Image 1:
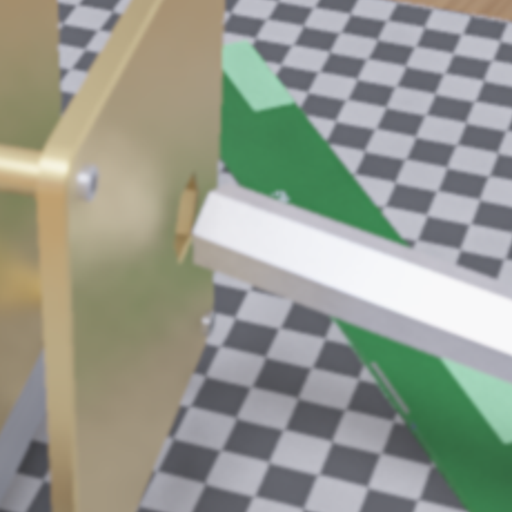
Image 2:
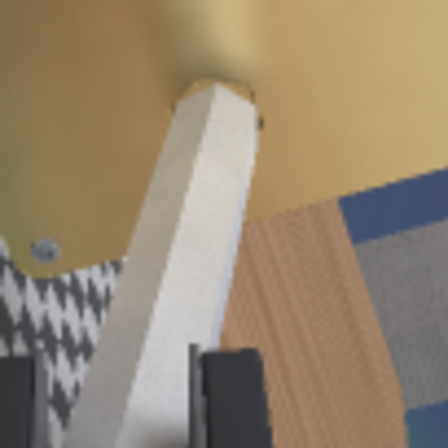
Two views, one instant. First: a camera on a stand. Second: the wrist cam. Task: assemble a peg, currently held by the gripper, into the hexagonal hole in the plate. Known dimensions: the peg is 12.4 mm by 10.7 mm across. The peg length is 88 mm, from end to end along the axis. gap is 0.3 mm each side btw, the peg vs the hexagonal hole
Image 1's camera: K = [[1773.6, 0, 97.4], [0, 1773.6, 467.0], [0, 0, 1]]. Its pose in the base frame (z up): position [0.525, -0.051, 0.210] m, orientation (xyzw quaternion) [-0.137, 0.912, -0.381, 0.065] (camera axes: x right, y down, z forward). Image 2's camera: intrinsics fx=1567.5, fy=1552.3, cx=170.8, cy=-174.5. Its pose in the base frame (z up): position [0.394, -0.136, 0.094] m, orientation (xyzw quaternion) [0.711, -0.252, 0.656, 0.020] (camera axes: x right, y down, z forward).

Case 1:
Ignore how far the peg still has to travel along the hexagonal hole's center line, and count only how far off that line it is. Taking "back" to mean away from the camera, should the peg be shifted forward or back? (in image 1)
back
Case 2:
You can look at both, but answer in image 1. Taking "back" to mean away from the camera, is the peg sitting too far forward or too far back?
too far forward
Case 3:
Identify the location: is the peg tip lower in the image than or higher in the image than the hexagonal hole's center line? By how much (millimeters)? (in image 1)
lower, 0.2 mm
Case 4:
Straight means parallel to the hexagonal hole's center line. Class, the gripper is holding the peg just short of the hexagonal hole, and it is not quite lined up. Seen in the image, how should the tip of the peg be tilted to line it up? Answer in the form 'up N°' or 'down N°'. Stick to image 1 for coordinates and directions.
down 10°
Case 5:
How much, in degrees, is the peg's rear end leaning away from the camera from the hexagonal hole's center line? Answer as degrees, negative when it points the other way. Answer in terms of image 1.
-8
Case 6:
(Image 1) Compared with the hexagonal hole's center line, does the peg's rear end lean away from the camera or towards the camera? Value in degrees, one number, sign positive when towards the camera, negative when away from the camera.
8
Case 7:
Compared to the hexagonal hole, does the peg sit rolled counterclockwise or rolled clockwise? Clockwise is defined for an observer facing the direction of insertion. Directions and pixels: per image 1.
clockwise
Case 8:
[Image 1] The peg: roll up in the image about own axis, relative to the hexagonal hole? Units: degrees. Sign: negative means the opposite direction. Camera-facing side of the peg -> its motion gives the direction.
20
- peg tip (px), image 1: (210, 222)
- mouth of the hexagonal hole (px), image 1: (186, 217)
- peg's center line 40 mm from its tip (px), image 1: (475, 321)
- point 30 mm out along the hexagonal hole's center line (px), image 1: (395, 253)
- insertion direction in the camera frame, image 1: [-0.95, -0.20, 0.22]
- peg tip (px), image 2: (217, 126)
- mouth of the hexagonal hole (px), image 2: (215, 117)
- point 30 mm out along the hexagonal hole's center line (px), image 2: (218, 256)
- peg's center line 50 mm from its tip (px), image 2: (167, 313)
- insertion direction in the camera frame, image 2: [0.01, -0.38, 0.92]
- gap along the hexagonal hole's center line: 3.8 mm
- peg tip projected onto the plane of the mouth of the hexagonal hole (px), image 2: (216, 110)
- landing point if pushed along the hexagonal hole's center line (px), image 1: (185, 218)
